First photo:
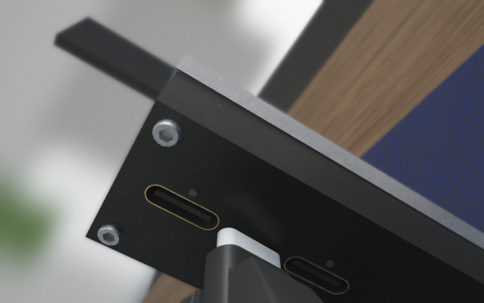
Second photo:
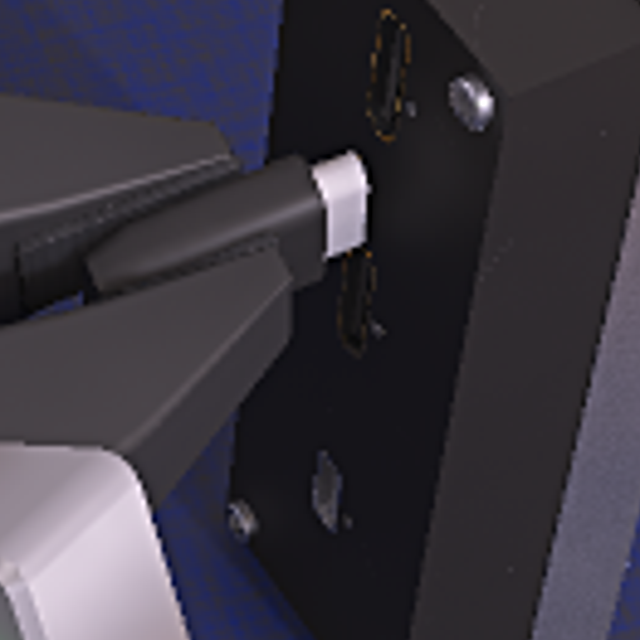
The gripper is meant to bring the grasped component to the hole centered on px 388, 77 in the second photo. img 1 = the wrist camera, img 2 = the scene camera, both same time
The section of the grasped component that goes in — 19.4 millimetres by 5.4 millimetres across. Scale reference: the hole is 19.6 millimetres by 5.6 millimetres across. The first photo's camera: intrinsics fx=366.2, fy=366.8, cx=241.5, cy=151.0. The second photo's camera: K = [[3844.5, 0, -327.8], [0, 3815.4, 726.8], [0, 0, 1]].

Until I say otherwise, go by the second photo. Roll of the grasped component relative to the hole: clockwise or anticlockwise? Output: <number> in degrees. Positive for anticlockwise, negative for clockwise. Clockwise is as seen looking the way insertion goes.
-12
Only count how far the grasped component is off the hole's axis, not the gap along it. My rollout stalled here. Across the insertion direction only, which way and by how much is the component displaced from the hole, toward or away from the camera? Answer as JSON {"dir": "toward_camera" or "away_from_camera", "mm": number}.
{"dir": "away_from_camera", "mm": 15}
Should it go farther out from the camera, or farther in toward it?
Farther in toward the camera, 15 mm.
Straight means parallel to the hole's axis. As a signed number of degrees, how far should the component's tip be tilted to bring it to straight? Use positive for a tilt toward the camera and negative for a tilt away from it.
-12°
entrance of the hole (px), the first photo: (182, 207)
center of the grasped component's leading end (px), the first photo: (249, 245)
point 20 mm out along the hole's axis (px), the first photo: (162, 268)
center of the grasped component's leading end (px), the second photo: (357, 198)
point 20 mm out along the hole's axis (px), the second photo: (243, 136)
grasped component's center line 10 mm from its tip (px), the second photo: (282, 227)
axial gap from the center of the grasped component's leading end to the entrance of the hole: 3 mm
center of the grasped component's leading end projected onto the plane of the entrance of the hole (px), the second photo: (377, 190)
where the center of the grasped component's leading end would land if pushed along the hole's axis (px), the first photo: (250, 238)
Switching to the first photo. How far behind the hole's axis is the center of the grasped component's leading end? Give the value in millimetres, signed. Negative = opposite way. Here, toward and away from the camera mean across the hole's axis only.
6
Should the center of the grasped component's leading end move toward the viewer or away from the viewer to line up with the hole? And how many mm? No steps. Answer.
6 mm toward
